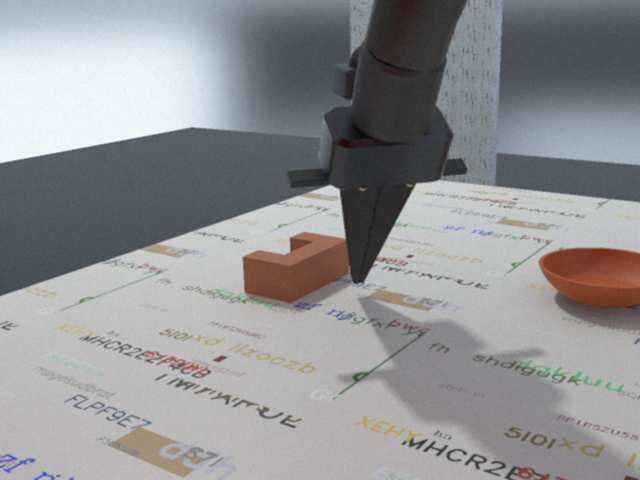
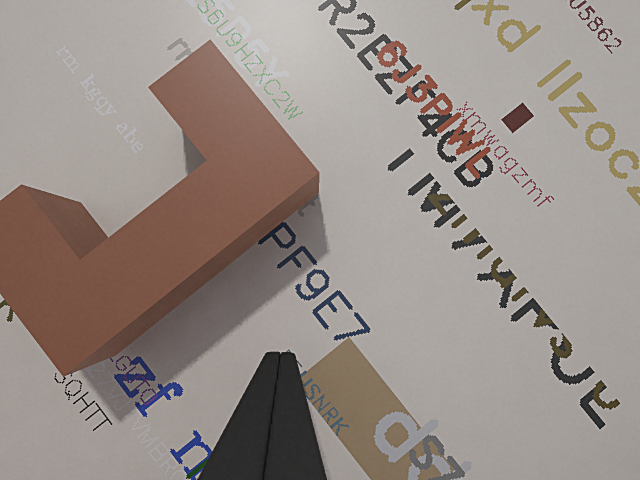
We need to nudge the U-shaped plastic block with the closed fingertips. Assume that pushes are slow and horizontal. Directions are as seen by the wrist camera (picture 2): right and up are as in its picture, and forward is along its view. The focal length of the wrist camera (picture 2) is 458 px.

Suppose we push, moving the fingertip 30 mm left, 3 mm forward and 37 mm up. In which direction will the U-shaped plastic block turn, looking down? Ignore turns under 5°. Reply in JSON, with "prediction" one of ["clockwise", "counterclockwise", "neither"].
{"prediction": "neither"}

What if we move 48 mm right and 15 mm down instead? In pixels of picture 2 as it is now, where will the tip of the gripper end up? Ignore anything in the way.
(441, 413)

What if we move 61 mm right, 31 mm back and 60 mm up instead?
(534, 140)
